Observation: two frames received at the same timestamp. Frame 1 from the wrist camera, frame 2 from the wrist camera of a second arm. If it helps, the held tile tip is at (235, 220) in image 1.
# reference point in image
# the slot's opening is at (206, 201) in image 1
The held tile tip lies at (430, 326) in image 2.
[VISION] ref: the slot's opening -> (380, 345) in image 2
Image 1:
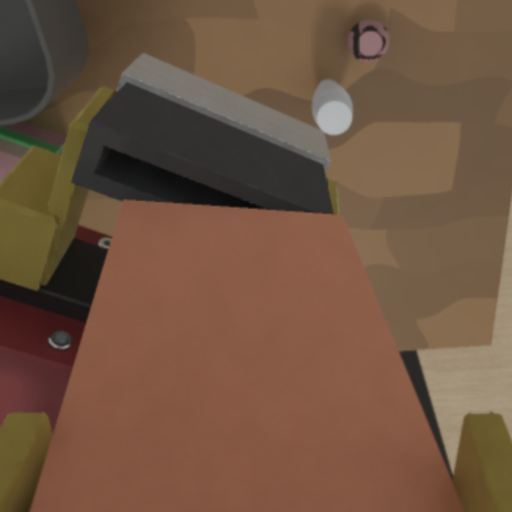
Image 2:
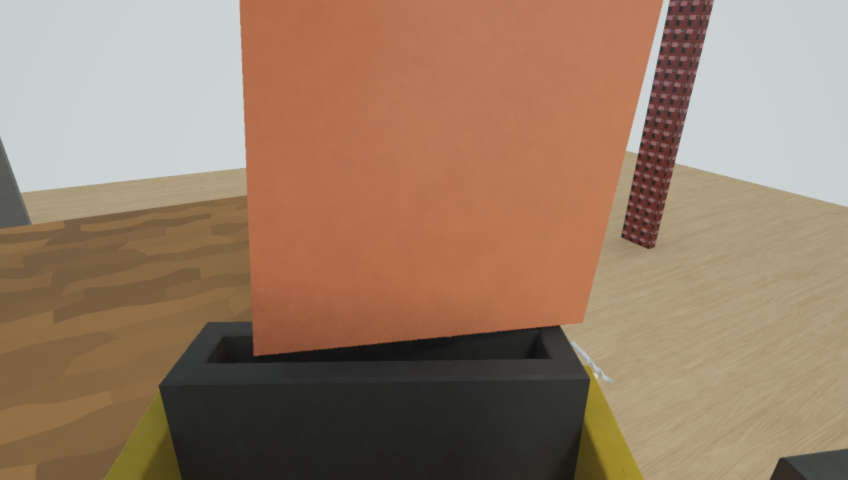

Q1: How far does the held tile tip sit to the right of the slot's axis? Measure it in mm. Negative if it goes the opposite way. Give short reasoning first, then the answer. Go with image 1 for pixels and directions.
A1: Leading end at (235, 220), slot at (206, 201)
Gap along the axis ≈ 2.9 mm
Pushed straight in, it lands at (236, 213)
Its miss has a component of 31.9 px to the right
Scale that way ≈ 5.22 px/mm
Offset = 31.9 / 5.22 = 6.1 mm
Answer: 6.1
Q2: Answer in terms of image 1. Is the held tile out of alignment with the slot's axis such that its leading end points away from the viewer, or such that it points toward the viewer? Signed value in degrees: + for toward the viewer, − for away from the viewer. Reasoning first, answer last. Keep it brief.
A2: If it were straight, the held tile would be seen about 26° from end-on
It's seen about 27° from end-on
Its back end leans 27 - 26 = 1° away from the viewer, so its leading end points toward the viewer
Answer: 1
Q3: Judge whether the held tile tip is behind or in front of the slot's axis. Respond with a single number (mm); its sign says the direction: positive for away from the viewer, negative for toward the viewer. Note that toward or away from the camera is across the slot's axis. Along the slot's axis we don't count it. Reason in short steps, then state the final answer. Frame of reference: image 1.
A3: Image 1: leading end at (235, 220), slot at (206, 201)
Image 2: leading end at (430, 326), slot at (380, 345)
Let g be the gap along the axis, d the offset away from image 1's camera, and s the offset to the right in image 1
s ≈ 6.1 mm
In image 1 it looks 2.2 mm out along the axis: 0.42 g + 0.91 d - 0.06 s = 2.2
In image 2 it looks 2.0 mm out along the axis: 0.83 g - 0.56 d + 0.07 s = 2.0
Solving: g = 2.9 mm, d = 1.5 mm
Answer: 1.5
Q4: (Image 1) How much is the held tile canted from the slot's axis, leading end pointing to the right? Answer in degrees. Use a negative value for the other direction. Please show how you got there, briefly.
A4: Leading end at (235, 220)
50 mm back along its center line: (249, 412)
If it were straight, that would be at (212, 404)
The difference has a component of 38.1 px to the right
At about 8.47 px/mm, that's 38.1 / 8.47 = 4.5 mm
Its back end leans asin(4.5 / 50) = 5° that way, so its leading end points to the left
Answer: -5
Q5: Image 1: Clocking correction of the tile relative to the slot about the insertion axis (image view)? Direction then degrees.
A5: CW 16 deg
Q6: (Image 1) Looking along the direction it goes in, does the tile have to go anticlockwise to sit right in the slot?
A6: No
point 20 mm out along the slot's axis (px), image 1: (194, 251)
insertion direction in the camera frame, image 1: [-0.07, -0.44, 0.90]
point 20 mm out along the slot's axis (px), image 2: (375, 192)
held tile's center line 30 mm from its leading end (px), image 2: (460, 69)
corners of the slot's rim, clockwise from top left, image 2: (222, 334), (538, 330), (550, 357), (204, 362)
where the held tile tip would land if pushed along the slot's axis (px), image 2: (430, 345)
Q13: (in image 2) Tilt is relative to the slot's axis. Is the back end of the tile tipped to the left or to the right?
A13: right
